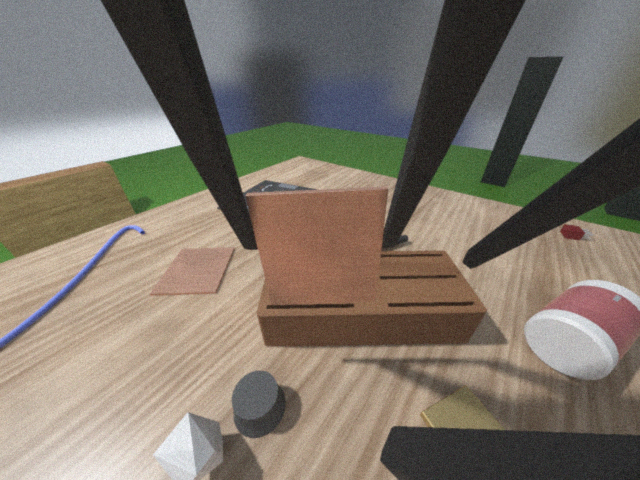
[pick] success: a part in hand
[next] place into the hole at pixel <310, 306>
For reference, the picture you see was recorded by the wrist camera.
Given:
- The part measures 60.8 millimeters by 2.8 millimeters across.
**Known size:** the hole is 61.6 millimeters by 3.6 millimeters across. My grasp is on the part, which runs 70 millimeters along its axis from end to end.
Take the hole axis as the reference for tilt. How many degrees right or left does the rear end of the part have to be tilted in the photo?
2.0° right.
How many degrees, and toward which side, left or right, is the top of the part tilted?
2.0 degrees, left
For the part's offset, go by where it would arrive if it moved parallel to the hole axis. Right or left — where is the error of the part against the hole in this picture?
Right
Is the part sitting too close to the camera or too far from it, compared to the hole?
Too close
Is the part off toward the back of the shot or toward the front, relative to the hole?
Toward the front
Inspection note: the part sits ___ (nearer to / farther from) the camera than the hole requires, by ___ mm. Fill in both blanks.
Nearer to, 16 mm
